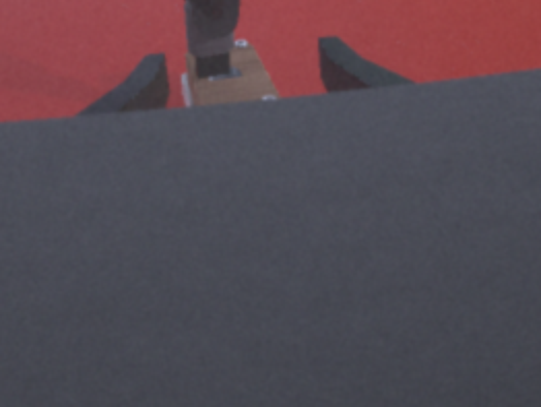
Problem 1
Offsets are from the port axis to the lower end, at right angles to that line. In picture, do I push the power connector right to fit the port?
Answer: Yes
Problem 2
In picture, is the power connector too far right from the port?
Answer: No
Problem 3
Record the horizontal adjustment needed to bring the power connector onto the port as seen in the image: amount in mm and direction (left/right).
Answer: 5.2 mm right
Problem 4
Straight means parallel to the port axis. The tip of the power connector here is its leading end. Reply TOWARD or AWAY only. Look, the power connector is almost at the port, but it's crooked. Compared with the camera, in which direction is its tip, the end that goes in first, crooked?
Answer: AWAY
